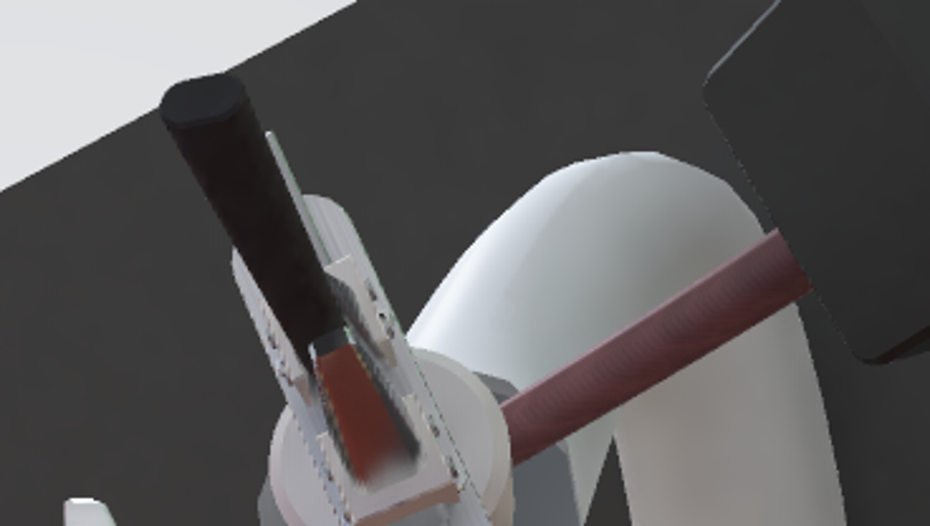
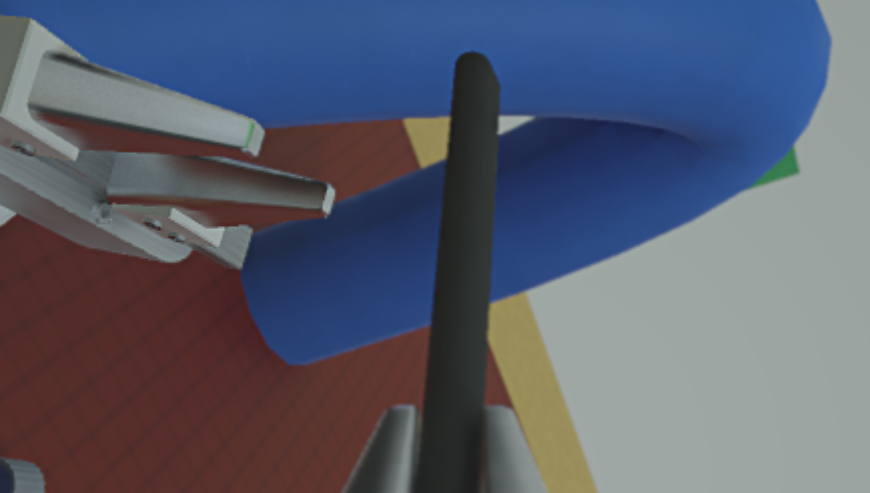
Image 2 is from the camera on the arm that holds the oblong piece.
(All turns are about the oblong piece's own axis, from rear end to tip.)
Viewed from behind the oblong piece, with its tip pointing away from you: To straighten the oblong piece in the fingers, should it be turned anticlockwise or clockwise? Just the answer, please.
Clockwise

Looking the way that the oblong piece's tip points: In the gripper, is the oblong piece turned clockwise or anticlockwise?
Anticlockwise

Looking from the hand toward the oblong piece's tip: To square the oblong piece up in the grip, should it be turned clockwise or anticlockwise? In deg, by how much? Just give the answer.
21° clockwise
